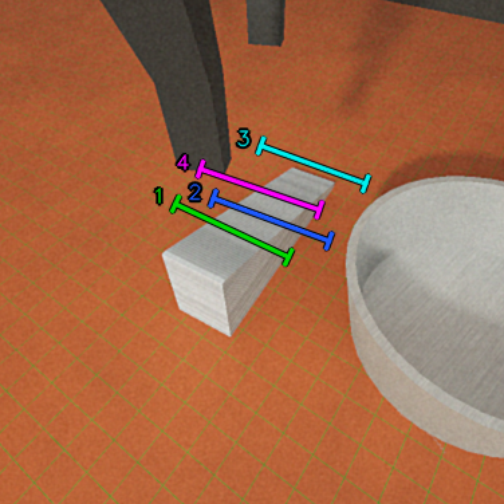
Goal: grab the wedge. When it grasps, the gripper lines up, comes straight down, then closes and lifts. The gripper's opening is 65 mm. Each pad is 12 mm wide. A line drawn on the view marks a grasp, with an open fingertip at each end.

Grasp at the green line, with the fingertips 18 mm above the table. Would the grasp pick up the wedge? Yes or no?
Yes
